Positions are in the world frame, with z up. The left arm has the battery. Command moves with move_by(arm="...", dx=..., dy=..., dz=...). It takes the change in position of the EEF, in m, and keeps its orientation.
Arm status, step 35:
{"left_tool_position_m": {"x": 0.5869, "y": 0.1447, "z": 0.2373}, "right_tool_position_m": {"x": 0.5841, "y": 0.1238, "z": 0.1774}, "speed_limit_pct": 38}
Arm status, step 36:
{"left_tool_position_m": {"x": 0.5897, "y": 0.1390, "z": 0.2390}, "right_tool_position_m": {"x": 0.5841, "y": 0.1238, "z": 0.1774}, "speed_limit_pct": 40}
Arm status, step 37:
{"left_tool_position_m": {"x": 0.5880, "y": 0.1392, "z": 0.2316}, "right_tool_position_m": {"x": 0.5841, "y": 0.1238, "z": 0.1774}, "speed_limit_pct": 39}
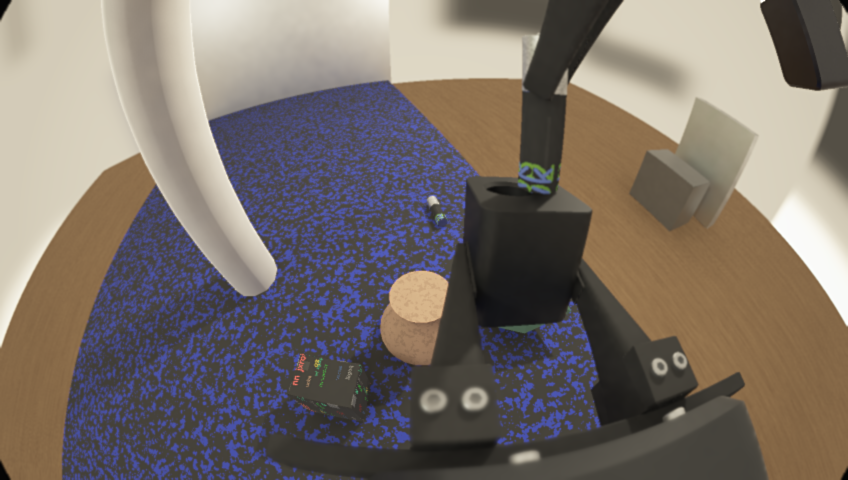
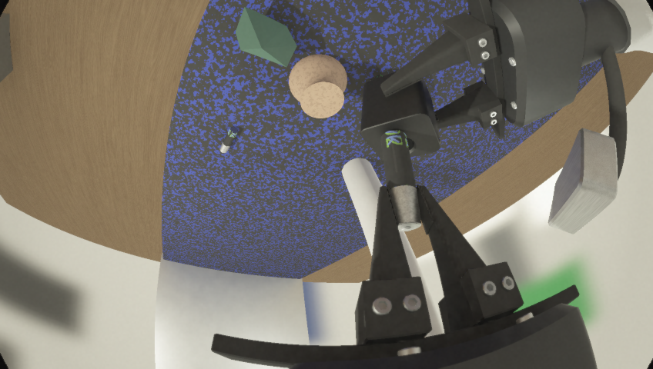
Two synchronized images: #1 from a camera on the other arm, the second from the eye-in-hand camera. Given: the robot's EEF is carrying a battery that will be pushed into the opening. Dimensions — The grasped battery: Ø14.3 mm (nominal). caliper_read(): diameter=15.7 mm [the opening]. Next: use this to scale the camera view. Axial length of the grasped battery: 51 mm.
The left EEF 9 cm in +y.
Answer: move_by(arm="left", dx=0.0000, dy=0.0900, dz=0.0000)
